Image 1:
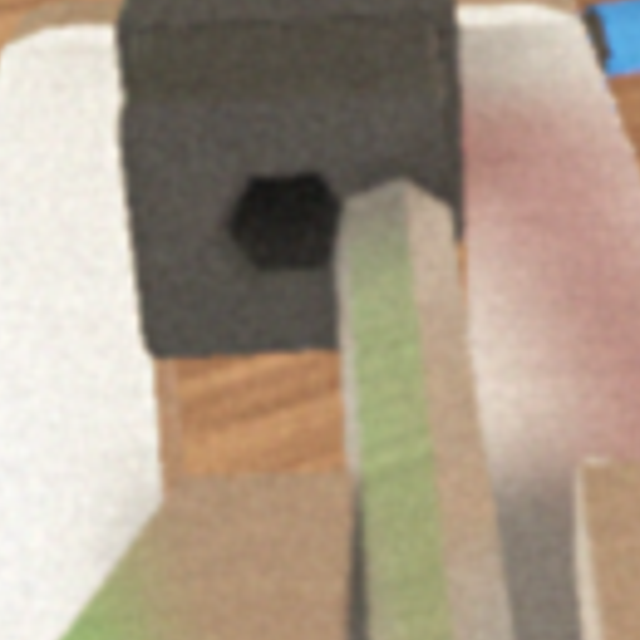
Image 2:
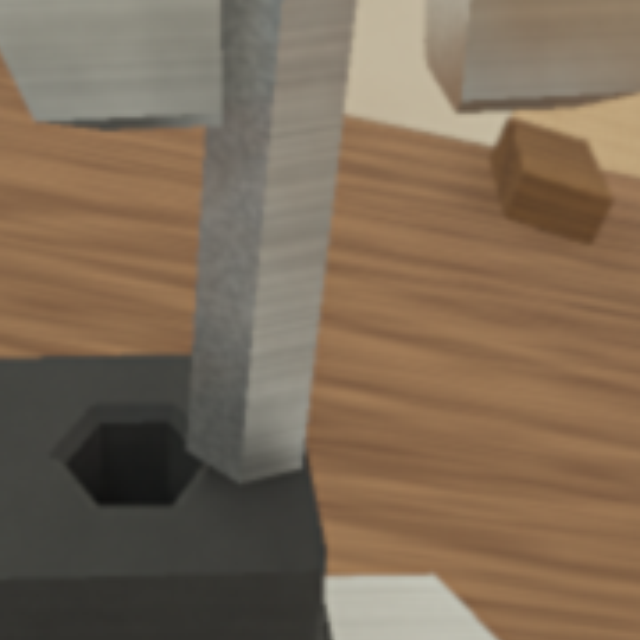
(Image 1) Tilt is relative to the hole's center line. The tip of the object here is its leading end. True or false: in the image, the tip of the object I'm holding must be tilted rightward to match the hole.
True
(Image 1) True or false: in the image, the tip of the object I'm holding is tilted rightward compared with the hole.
False
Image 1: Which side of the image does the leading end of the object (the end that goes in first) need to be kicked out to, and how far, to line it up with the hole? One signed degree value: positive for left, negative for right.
-2.4°
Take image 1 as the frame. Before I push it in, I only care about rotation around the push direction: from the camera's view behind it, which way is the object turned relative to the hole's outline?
Counterclockwise
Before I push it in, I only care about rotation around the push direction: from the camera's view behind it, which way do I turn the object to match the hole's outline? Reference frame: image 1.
Clockwise
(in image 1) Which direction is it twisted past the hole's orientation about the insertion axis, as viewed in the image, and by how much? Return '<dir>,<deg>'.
counterclockwise,18.3
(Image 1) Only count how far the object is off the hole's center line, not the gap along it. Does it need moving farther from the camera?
Yes.
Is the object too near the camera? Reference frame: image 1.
Yes
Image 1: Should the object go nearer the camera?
No
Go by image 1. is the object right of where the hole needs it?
yes
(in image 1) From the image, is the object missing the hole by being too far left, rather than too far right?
No
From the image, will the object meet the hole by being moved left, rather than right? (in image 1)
Yes
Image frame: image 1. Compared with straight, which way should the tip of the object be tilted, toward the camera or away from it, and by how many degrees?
Away from the camera, 2.6°
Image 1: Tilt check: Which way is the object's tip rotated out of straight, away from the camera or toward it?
The tip is rotated 2.6° toward the camera.
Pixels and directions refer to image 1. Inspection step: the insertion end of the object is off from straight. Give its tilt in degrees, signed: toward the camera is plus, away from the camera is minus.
2.6°
